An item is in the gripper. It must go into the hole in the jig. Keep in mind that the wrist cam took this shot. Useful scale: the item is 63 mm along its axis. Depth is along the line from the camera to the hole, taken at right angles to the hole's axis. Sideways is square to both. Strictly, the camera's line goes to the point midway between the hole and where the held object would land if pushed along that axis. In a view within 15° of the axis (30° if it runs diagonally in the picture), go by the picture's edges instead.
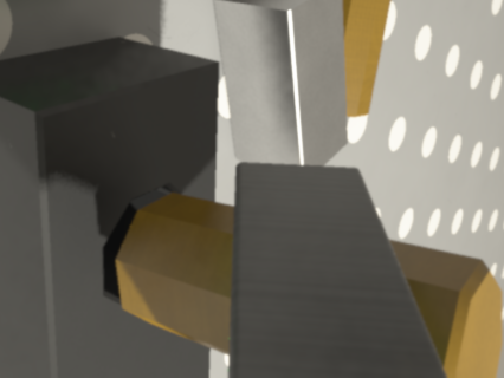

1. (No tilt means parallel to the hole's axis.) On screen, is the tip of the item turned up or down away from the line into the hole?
down
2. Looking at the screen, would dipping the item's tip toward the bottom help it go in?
No
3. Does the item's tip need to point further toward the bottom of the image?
No
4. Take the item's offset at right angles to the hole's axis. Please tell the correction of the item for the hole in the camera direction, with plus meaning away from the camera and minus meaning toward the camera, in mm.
+10.9 mm
